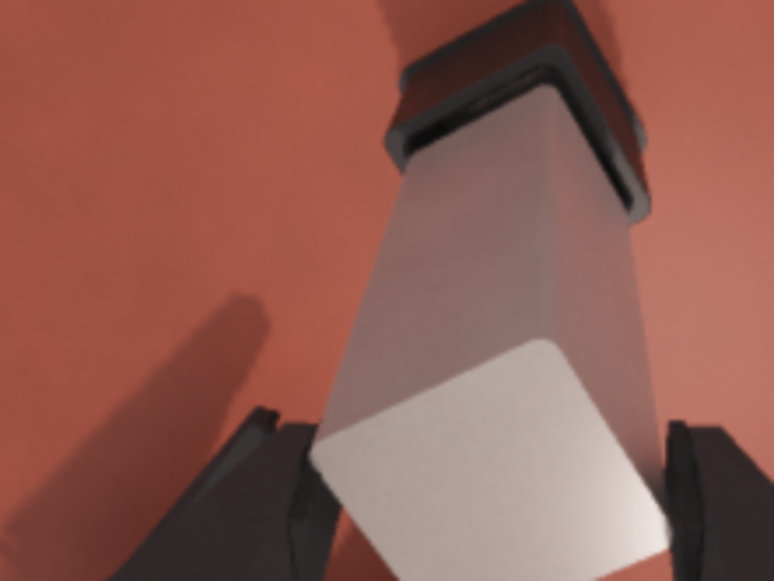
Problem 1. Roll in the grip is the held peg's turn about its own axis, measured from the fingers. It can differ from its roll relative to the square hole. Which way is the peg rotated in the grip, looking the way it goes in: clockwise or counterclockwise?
counterclockwise
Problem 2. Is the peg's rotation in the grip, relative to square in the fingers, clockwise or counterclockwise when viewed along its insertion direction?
Counterclockwise
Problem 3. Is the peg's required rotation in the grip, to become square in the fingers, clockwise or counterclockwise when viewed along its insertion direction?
Clockwise
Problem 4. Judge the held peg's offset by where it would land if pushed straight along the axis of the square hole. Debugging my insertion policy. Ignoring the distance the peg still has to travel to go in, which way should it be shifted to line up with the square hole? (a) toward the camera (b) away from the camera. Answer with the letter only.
a
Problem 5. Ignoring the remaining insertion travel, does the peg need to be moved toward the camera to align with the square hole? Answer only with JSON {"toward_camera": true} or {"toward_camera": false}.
{"toward_camera": true}
